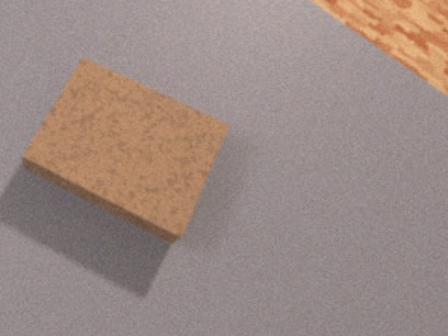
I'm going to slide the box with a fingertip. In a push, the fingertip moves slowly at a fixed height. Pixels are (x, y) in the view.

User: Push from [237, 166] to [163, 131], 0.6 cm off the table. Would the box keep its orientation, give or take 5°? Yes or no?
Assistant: No
